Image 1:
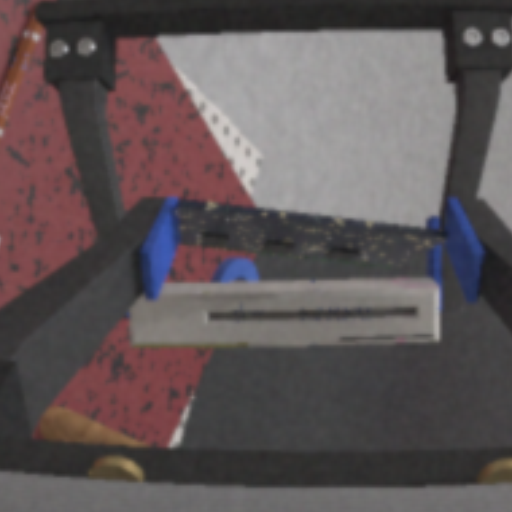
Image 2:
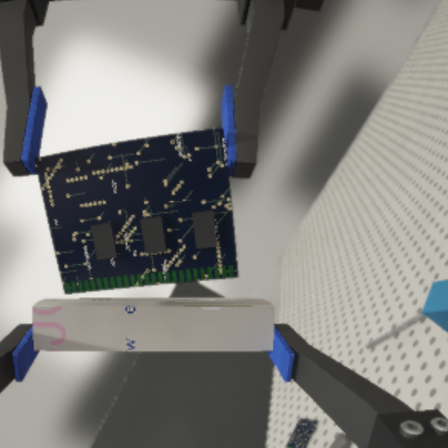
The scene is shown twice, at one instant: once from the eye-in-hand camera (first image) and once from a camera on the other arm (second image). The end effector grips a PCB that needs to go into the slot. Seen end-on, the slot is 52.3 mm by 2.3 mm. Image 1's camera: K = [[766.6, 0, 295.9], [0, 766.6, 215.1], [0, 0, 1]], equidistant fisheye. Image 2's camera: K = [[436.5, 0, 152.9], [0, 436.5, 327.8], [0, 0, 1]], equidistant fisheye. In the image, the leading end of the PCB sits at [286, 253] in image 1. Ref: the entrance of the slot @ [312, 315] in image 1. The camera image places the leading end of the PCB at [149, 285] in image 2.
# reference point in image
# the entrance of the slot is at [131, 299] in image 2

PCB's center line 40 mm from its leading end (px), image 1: [315, 220]
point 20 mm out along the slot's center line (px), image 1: [314, 335]
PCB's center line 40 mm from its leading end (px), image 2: [125, 146]
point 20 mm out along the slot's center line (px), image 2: [131, 238]
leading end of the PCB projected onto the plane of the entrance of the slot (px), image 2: [149, 305]
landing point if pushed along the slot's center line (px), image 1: [287, 250]
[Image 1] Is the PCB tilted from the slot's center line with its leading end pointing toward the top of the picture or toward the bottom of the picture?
down
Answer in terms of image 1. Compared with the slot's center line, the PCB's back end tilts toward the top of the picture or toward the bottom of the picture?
up
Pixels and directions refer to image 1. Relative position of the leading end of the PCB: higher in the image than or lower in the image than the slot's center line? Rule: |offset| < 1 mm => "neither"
higher
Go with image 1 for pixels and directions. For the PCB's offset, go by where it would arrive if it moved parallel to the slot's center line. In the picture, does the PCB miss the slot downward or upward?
It misses upward in the picture.
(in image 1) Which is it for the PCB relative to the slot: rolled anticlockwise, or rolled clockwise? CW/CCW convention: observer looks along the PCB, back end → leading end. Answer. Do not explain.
clockwise
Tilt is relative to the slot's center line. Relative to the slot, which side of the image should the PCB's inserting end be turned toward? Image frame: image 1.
Right
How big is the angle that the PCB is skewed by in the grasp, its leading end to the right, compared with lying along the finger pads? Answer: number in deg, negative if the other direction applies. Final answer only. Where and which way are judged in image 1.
-9.5
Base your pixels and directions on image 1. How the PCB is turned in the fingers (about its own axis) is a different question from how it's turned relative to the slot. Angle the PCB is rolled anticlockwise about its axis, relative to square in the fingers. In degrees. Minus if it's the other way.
-4.7
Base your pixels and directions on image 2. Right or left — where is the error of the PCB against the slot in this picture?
Right
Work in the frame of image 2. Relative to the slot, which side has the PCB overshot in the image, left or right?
Right
